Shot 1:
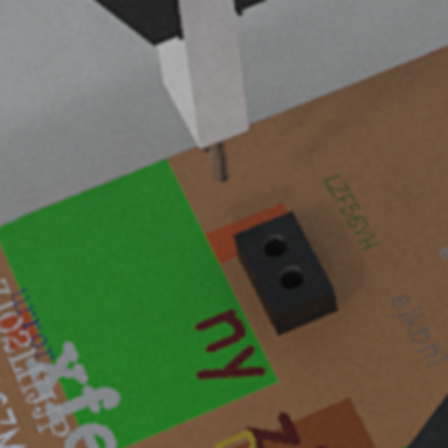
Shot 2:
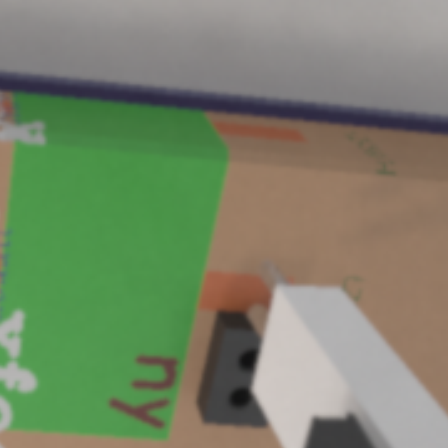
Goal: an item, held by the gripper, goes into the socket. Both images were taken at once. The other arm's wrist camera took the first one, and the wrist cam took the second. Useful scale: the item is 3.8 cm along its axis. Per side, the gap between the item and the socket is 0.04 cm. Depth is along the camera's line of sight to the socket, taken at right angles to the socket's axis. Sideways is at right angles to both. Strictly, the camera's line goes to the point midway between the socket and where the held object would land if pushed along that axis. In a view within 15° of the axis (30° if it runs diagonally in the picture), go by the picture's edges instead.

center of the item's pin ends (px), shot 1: [213, 161]
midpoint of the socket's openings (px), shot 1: [283, 262]
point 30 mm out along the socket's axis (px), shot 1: [254, 107]
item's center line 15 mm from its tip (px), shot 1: [202, 81]
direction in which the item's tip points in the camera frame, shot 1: [0.01, 0.65, 0.76]
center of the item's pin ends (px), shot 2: [262, 291]
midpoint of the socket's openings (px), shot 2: [246, 380]
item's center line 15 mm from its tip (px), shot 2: [311, 364]
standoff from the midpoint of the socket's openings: 5.3 mm
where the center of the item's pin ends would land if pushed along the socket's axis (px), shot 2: [250, 269]
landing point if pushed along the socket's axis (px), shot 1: [218, 186]

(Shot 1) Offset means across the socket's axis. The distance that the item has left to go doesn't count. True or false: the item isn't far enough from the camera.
False

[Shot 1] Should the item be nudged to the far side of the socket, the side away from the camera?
No

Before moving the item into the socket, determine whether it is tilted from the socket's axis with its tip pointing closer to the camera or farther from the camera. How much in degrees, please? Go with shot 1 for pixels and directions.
1.1° closer

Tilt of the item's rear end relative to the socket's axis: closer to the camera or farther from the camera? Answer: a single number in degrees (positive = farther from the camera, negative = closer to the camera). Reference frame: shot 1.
1.1

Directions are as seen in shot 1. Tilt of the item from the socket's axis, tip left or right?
left

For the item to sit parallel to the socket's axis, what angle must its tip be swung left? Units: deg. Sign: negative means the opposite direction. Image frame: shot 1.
-2.6

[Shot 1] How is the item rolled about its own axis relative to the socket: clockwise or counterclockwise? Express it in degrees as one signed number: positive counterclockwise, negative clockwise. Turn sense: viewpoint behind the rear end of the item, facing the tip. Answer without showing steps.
1.3
